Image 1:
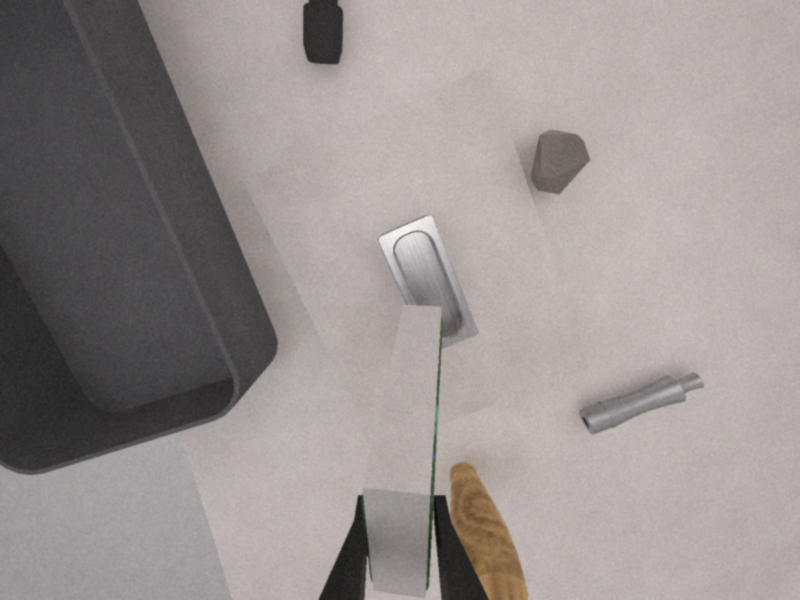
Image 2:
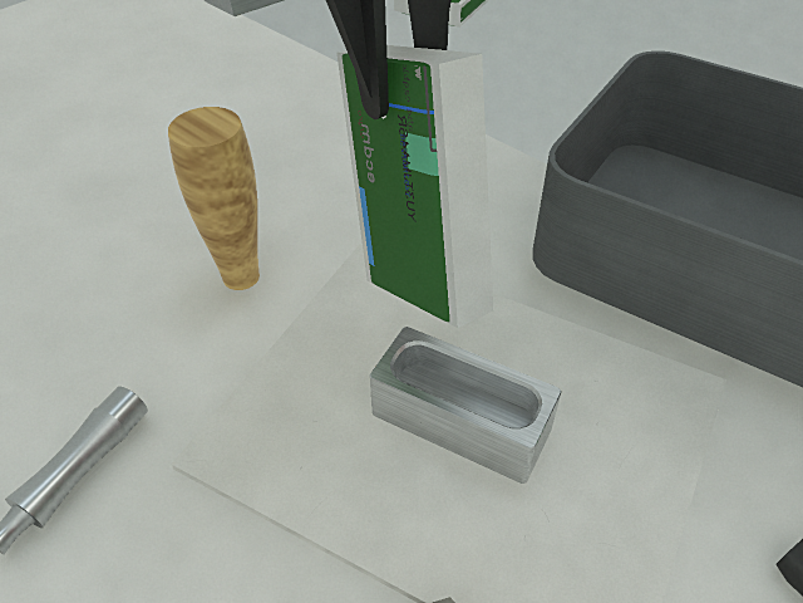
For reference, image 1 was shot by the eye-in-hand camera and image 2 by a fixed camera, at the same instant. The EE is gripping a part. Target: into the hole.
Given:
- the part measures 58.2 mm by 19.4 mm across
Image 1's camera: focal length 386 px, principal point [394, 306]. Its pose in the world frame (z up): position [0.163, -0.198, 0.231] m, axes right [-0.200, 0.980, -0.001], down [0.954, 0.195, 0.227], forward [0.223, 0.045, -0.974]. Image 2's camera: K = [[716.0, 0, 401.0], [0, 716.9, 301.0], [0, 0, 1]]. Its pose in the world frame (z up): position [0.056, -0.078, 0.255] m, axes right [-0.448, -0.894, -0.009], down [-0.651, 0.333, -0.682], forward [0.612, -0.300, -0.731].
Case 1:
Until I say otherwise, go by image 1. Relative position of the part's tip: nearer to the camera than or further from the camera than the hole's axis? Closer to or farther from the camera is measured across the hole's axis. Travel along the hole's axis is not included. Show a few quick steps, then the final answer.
Image 1: leading end at [421, 356], hole at [429, 287]
Image 2: leading end at [425, 294], hole at [464, 382]
Let g be the gap along the axis, d the offset away from image 1's camera, and s the offset to the right in image 1
s ≈ -14.0 mm
In image 1 it looks 28.6 mm out along the axis: 0.2 g + 0.97 d + 0.17 s = 28.6
In image 2 it looks 32.7 mm out along the axis: 0.6 g + 0.37 d - 0.71 s = 32.7
Solving: g = 20.9 mm, d = 27.6 mm
Answer: Further
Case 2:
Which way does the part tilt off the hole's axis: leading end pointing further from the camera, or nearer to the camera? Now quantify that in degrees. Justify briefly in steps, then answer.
Leading end at [421, 356]
50 mm back along its center line: [411, 438]
If it were straight, that would be at [430, 404]
The difference has a component of 31.9 px further from the camera
At about 2.43 px/mm, that's 31.9 / 2.43 = 13.1 mm
Its tail end leans asin(13.1 / 50) = 15° that way, so its leading end points nearer to the camera
Answer: 15° nearer
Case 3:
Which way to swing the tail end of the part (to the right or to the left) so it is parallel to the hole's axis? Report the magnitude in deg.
13° right
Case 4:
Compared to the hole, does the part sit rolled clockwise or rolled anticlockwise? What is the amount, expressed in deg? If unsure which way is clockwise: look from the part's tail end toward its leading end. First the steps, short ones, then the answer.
Across its leading end, its midline runs from [403, 354] to [439, 357]
Matched to the hole, that would run from [405, 360] to [438, 351]
So it's rolled about 23° clockwise
Answer: 23° clockwise
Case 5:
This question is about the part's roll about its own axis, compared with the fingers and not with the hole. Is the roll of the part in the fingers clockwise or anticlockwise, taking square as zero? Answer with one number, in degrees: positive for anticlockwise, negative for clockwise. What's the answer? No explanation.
1
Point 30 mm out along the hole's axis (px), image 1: [435, 299]
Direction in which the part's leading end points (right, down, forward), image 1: [0.13, -0.52, 0.84]
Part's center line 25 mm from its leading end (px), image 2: [420, 235]
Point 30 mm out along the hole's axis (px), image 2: [469, 332]
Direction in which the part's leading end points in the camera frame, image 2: [0.10, 0.88, 0.46]
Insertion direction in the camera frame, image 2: [0.01, 0.68, 0.73]
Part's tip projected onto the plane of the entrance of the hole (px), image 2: [424, 329]
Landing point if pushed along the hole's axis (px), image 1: [418, 342]
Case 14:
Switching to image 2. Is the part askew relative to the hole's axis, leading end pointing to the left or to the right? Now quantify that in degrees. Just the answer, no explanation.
7° right
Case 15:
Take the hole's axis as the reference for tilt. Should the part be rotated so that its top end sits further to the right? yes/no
yes
